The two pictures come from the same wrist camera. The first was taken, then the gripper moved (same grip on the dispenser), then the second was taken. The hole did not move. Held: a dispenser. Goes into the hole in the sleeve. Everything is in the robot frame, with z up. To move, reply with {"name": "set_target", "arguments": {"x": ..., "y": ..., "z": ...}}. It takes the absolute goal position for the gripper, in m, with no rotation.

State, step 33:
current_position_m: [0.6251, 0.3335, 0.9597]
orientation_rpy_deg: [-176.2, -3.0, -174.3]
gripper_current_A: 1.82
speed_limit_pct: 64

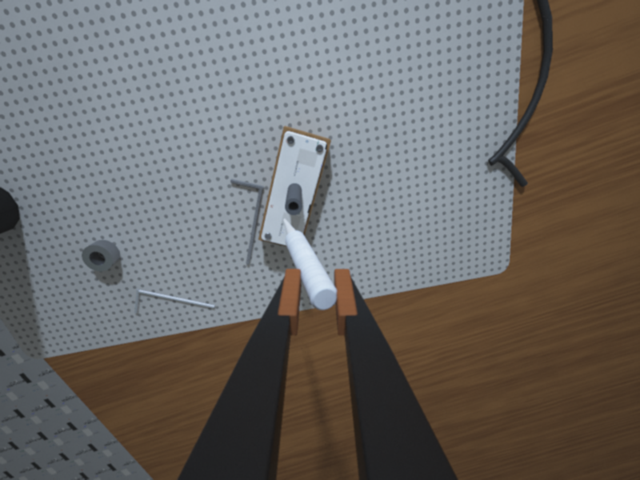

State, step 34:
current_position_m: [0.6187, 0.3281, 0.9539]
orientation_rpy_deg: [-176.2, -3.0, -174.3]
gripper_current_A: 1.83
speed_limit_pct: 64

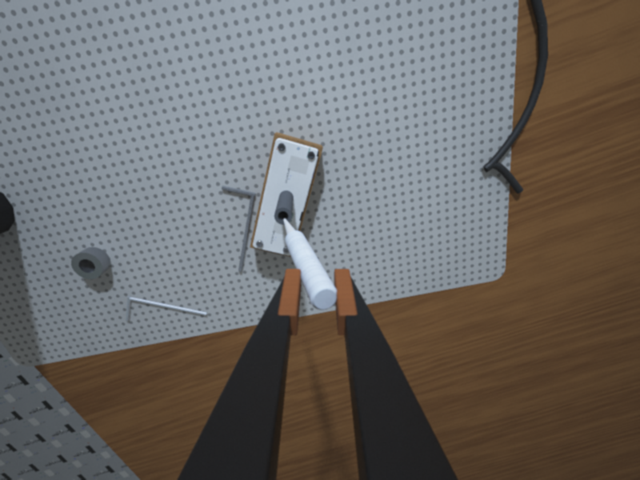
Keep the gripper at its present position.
{"name": "set_target", "arguments": {"x": 0.6187, "y": 0.3281, "z": 0.9539}}
